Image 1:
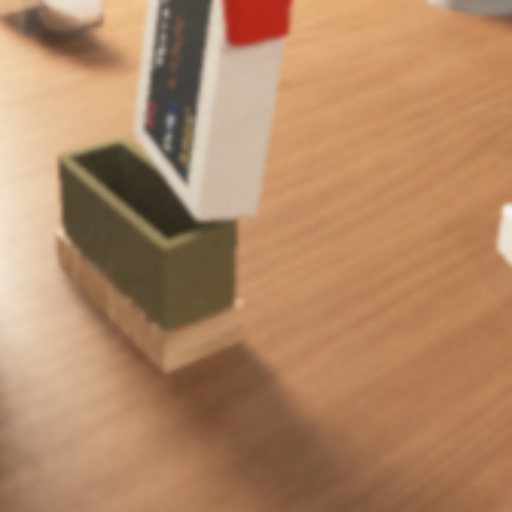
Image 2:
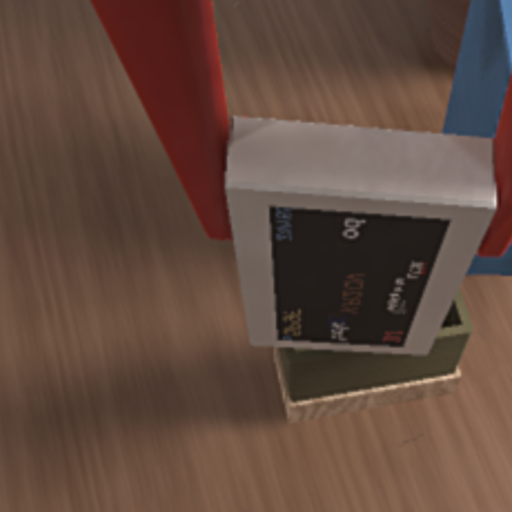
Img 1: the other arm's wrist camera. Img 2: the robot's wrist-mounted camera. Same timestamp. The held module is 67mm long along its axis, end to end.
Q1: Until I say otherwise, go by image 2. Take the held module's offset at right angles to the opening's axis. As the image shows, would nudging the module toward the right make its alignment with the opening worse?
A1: No
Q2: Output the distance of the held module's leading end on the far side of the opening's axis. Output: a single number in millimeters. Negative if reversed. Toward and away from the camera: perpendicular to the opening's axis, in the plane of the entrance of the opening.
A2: -11
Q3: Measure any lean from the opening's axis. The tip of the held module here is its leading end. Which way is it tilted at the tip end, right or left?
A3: left
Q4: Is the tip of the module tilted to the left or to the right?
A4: The tip is tilted to the left.
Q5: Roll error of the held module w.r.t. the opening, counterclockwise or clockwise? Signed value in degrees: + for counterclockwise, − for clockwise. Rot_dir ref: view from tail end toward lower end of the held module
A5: -14
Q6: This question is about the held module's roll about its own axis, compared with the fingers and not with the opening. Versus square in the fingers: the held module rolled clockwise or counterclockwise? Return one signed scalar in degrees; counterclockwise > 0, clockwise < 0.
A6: 2
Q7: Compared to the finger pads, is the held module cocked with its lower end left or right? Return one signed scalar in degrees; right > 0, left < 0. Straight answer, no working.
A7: -3
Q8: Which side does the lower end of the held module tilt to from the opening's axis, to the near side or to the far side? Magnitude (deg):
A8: 8° to the far side
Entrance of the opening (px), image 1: (141, 186)
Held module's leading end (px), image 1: (190, 174)
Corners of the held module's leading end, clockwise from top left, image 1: (136, 137), (183, 135), (251, 217), (198, 220)
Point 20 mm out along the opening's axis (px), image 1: (140, 117)
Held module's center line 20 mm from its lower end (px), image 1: (199, 100)
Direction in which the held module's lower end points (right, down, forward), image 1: [-0.15, 0.92, 0.37]
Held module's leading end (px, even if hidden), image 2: (340, 326)
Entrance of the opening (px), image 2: (374, 315)
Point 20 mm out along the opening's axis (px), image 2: (381, 270)
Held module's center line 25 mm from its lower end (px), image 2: (347, 280)
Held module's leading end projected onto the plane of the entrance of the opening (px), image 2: (339, 341)
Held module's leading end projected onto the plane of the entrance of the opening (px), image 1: (190, 199)
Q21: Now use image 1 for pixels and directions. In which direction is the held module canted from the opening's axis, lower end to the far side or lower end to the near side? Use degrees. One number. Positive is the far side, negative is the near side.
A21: -4
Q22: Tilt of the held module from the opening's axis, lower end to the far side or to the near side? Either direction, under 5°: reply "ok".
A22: ok
